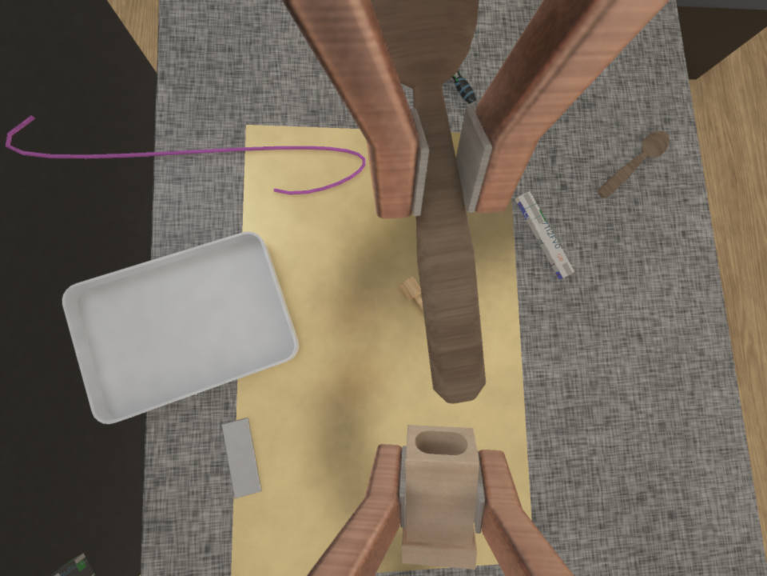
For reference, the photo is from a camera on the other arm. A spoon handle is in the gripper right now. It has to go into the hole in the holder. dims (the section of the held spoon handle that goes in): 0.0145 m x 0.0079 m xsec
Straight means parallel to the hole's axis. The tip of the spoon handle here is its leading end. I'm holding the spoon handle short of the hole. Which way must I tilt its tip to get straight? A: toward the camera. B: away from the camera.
B

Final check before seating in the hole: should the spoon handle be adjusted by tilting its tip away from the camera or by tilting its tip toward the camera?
It should be adjusted by tilting its tip 10° away from the camera.

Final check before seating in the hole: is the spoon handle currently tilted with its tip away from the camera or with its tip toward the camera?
It is tilted with its tip 10° toward the camera.

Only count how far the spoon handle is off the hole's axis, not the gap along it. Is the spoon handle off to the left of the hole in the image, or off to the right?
It's off to the right.

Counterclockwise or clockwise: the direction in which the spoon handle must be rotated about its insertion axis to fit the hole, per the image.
clockwise

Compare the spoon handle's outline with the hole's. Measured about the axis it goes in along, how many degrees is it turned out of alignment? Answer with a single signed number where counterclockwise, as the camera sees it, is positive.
+12 degrees

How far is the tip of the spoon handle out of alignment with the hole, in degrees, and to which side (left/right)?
8 degrees, right

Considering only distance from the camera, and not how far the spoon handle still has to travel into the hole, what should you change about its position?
Move it farther from the camera
